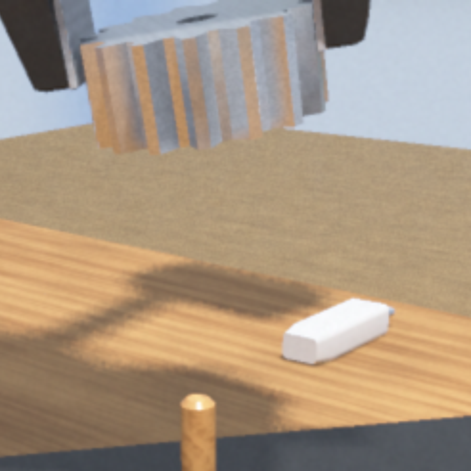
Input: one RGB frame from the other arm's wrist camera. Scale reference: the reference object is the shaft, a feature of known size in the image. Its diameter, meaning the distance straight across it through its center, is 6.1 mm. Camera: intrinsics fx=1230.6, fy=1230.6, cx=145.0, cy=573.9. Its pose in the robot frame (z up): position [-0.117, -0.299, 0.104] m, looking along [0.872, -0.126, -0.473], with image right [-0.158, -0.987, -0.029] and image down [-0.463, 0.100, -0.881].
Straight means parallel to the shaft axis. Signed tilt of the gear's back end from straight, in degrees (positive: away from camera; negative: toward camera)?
-3.0°

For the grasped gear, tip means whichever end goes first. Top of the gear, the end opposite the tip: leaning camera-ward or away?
Camera-ward

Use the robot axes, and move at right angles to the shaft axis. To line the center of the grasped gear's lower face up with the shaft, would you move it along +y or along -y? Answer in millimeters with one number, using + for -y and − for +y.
-3

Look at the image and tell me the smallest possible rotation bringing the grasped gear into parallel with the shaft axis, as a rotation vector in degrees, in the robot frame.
[9, 1, 0]

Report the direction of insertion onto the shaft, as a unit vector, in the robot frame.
[0.00, 0.00, -1.00]

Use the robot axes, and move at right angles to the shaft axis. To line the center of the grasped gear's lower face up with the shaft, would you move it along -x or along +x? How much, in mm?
0 mm

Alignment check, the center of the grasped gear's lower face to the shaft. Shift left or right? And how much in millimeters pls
3 mm left

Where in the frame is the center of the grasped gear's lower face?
x=211, y=121

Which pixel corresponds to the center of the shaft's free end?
x=197, y=397

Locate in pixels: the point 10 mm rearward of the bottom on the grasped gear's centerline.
x=202, y=55

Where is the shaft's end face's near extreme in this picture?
x=197, y=401

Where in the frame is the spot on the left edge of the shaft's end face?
x=186, y=398

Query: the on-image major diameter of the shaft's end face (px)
22

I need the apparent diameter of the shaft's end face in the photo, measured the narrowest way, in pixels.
8

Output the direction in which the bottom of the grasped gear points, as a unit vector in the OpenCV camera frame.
[0.17, 0.84, 0.51]

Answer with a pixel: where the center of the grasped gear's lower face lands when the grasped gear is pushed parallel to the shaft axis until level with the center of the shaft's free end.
x=212, y=397

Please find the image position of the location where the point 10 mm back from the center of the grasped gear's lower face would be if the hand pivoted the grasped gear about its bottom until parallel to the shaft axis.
x=211, y=53

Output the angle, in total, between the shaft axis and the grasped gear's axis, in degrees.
8.7
